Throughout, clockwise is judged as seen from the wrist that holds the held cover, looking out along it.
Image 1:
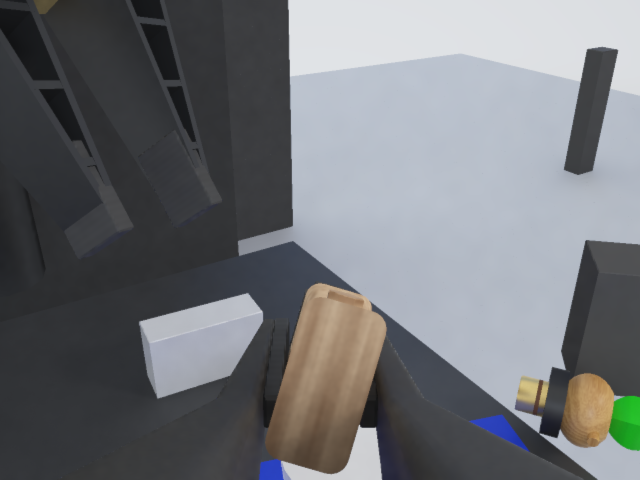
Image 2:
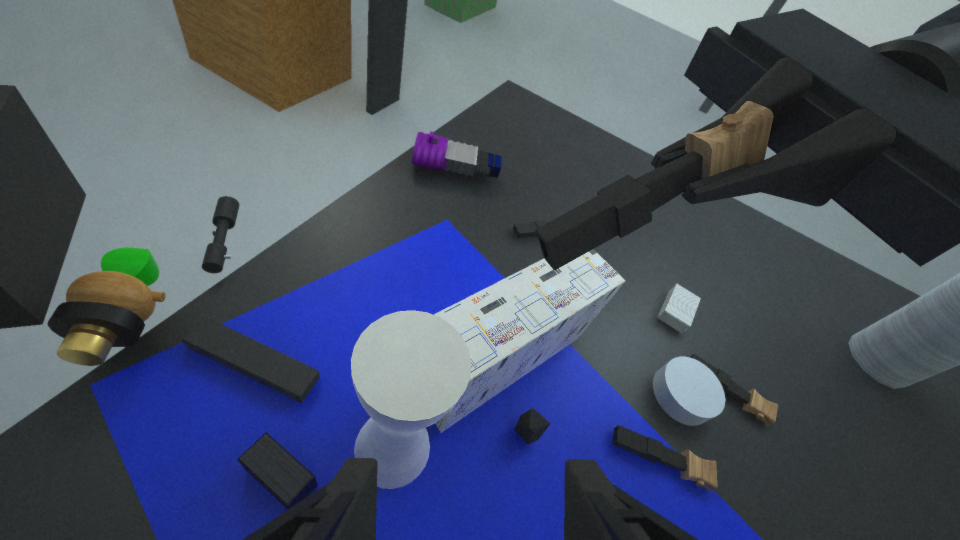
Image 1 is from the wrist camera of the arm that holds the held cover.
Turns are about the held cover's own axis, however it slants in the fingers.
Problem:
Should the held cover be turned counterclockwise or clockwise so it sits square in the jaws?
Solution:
Counterclockwise
